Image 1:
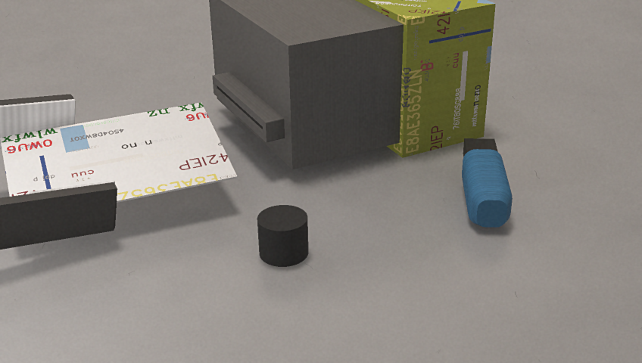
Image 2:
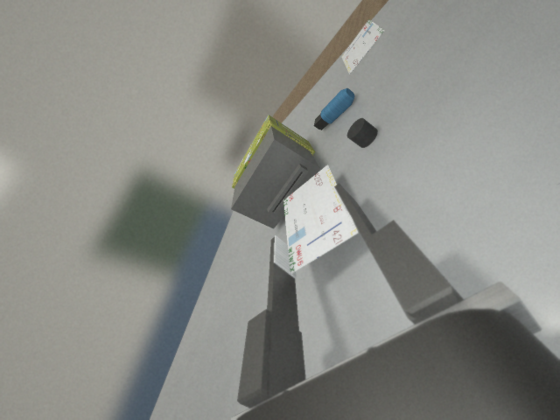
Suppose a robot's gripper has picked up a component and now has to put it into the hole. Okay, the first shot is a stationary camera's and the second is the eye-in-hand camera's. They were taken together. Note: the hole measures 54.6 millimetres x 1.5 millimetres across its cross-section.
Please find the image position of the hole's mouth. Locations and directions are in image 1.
(237, 106)
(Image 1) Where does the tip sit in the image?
(218, 138)
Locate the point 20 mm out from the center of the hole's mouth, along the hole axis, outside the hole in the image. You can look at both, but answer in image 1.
(196, 115)
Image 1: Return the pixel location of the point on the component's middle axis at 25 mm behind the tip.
(160, 149)
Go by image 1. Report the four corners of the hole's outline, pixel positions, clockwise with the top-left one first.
(216, 86), (261, 126), (261, 130), (216, 89)
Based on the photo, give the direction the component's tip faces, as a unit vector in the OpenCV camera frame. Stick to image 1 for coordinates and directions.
[0.93, -0.20, 0.31]
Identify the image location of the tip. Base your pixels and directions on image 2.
(304, 183)
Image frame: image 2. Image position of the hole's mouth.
(287, 193)
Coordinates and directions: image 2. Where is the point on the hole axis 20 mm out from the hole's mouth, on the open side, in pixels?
(289, 203)
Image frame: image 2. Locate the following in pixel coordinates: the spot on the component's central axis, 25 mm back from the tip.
(308, 199)
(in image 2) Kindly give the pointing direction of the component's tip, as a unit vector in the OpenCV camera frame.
[-0.04, -0.62, 0.79]
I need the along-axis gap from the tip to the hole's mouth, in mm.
19
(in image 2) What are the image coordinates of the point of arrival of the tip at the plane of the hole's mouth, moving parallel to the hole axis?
(301, 175)
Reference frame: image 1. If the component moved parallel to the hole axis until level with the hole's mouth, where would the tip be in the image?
(259, 128)
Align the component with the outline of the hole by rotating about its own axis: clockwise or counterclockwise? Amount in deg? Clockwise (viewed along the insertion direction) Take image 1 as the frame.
12.2° counterclockwise
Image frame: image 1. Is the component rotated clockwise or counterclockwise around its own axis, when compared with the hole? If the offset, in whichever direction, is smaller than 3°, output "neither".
Clockwise
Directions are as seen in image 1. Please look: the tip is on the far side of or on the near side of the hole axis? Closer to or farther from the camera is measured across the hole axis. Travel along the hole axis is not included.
Near side
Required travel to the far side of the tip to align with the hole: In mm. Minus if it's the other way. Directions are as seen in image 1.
+21
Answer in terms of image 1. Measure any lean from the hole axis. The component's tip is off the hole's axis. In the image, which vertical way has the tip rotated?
Down
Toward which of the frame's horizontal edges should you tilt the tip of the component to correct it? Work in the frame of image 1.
Toward the top edge
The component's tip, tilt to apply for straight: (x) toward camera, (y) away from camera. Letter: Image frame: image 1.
y
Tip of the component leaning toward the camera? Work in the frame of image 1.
Yes
